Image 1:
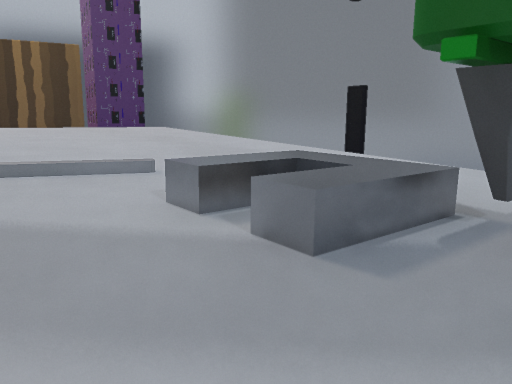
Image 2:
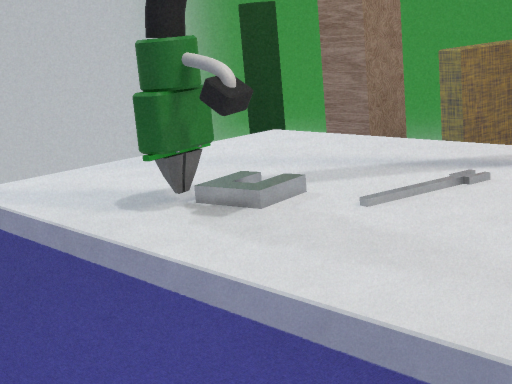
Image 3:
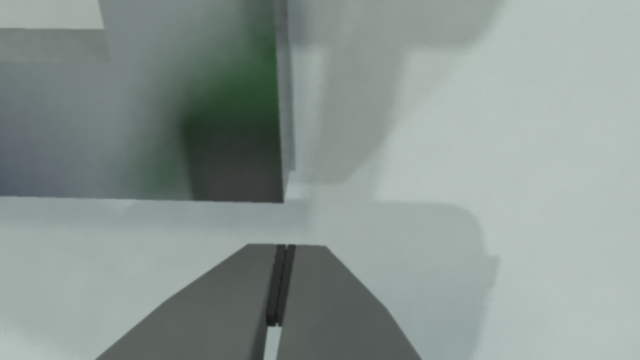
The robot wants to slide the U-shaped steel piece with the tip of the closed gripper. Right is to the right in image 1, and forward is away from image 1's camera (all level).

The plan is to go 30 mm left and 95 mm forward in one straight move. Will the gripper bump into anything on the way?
Yes.
